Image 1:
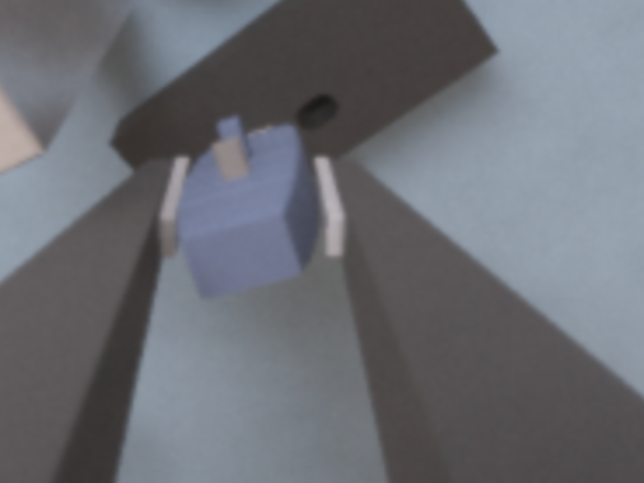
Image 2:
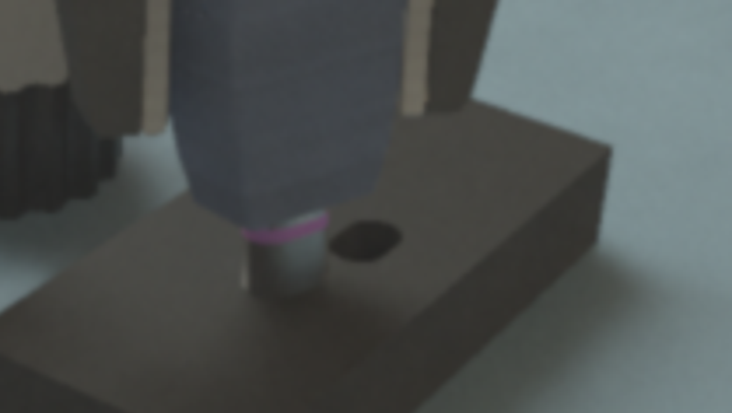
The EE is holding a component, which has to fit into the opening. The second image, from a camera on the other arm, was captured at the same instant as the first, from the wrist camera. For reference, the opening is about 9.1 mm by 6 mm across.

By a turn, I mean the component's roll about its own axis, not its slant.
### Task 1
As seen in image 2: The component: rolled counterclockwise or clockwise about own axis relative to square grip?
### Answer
Counterclockwise
